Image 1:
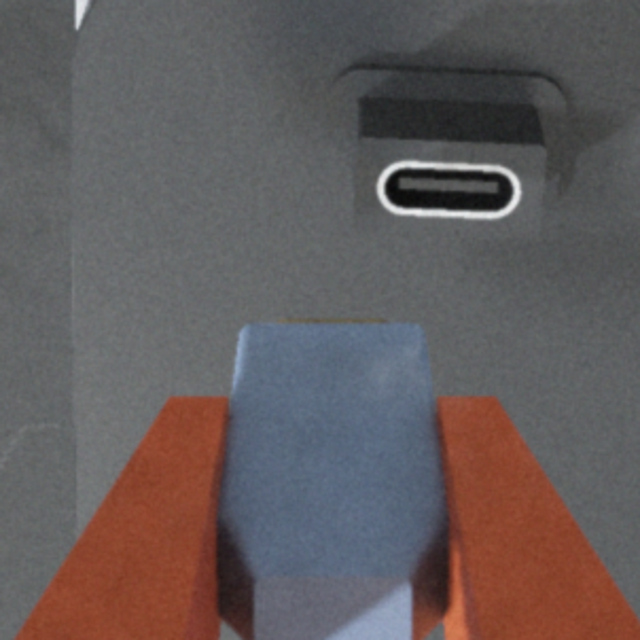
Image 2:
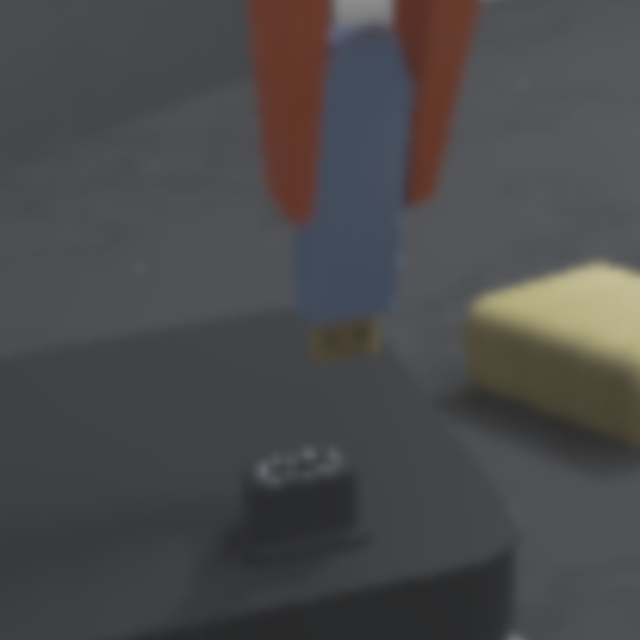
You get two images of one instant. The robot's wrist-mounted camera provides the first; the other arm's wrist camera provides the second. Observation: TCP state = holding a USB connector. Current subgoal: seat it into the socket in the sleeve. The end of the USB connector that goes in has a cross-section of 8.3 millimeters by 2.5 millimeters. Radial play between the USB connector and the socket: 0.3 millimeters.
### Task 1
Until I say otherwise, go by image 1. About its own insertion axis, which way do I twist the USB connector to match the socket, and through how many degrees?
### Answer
Clockwise, through 3 degrees.

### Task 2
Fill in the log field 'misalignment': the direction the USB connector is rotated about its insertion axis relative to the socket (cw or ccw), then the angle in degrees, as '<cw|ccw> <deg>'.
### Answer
ccw 3

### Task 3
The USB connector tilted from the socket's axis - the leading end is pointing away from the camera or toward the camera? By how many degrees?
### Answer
Away, 8°

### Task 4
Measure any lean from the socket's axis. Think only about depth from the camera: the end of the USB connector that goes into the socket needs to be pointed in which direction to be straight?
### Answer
Toward the camera

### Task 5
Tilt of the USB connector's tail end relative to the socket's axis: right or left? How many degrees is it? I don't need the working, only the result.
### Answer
Right, 1°

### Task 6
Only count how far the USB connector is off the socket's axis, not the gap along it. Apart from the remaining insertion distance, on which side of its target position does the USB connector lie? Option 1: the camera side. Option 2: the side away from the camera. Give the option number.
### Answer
2

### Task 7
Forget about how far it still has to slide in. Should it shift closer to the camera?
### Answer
Yes
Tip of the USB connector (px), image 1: [332, 336]
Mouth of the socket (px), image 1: [448, 189]
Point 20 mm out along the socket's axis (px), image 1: [463, 318]
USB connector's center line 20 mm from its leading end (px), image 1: [332, 447]
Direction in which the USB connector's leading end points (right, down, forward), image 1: [0.00, -0.34, 0.94]
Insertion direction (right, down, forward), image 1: [0.00, -0.47, 0.88]
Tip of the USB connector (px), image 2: [341, 353]
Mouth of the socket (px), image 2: [298, 466]
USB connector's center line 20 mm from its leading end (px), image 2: [348, 208]
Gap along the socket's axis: 10.6 mm
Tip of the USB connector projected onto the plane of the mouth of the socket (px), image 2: [342, 431]
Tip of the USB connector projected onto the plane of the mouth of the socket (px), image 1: [333, 267]
